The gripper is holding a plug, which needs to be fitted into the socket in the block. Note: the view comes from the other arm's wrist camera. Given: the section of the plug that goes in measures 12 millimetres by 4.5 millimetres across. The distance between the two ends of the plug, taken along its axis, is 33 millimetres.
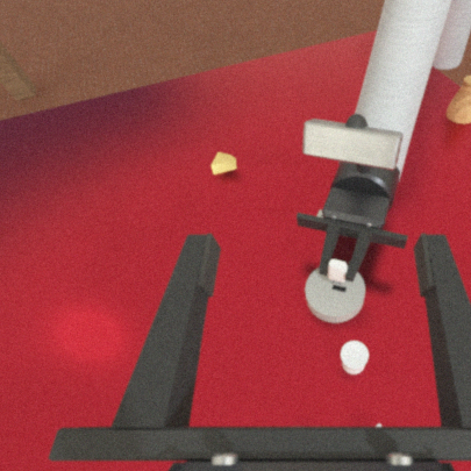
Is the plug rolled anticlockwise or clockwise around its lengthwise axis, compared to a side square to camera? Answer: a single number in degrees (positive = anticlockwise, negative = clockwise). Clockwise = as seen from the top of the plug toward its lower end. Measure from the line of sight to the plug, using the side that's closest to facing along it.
-14

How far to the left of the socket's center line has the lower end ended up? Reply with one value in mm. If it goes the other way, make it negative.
2

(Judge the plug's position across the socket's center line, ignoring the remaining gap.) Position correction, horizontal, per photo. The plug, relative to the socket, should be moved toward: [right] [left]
Right
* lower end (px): [337, 283]
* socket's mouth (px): [339, 288]
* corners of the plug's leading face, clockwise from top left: [331, 279], [343, 283], [342, 287], [330, 283]
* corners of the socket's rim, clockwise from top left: [333, 284], [345, 287], [344, 292], [332, 288]
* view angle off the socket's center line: 28°
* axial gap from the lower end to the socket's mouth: 9 mm
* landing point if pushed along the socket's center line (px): [337, 287]
